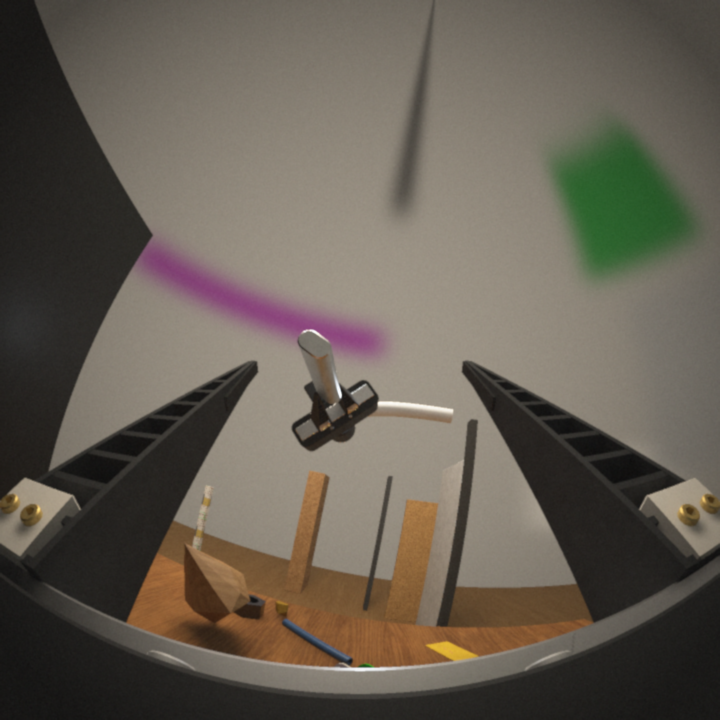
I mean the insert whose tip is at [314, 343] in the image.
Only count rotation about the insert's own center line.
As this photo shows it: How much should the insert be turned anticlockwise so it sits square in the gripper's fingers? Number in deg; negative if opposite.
-18
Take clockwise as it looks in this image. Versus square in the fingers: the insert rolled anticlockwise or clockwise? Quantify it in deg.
18° anticlockwise
